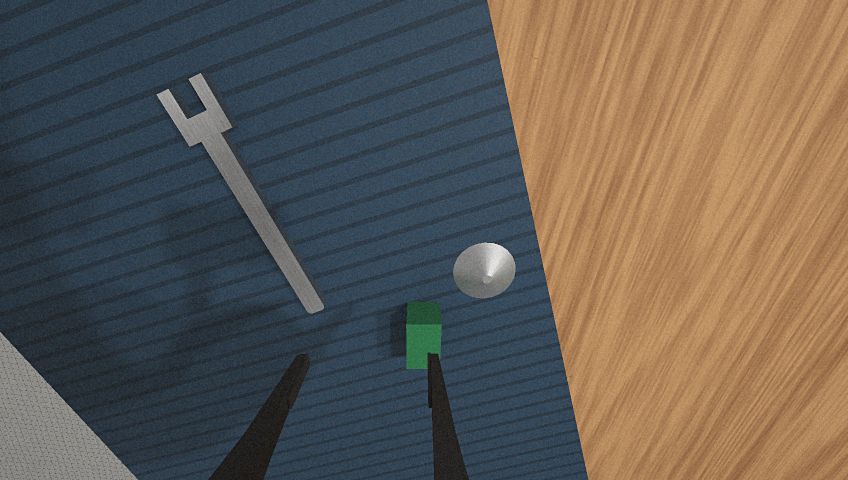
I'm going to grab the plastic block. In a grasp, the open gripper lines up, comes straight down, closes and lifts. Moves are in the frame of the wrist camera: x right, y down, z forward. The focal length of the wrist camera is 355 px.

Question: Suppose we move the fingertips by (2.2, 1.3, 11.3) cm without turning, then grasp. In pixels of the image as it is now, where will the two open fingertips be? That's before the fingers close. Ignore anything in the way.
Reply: (389, 325) and (456, 324)

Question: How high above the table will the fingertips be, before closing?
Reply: 1.5 cm

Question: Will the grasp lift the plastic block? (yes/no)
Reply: yes
